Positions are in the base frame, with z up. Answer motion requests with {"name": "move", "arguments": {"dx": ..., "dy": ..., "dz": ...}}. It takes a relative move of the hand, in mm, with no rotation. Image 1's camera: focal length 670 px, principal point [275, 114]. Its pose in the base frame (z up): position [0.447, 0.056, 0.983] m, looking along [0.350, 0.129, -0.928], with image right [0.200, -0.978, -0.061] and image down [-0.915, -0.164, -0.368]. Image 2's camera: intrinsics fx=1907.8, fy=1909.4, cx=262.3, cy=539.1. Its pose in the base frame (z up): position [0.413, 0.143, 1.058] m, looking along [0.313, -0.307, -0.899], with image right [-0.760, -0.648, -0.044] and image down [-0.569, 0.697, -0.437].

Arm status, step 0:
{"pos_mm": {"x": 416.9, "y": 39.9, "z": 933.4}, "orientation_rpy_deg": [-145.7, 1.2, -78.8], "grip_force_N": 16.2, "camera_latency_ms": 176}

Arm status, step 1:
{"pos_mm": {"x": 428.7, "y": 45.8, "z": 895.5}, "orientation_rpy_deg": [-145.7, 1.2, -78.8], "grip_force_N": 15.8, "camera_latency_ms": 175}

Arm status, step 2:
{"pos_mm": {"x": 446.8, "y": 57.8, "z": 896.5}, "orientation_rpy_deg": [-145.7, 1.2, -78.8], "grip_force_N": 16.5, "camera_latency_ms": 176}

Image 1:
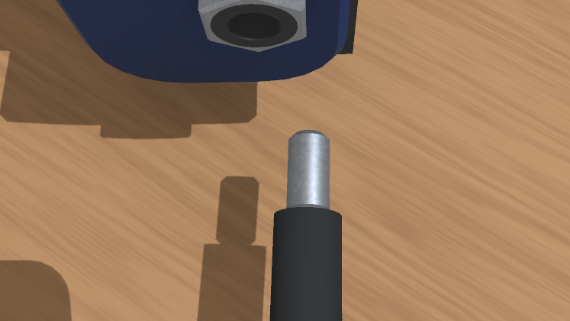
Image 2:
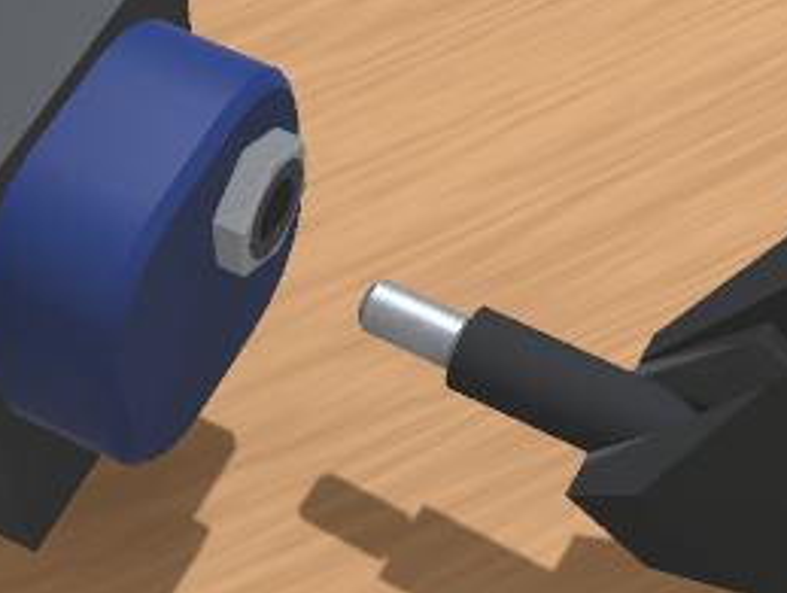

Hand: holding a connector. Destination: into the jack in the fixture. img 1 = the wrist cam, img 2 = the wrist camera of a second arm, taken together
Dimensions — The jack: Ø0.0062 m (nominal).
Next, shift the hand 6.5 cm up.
{"name": "move", "arguments": {"dx": 0.0, "dy": 0.0, "dz": 65.0}}
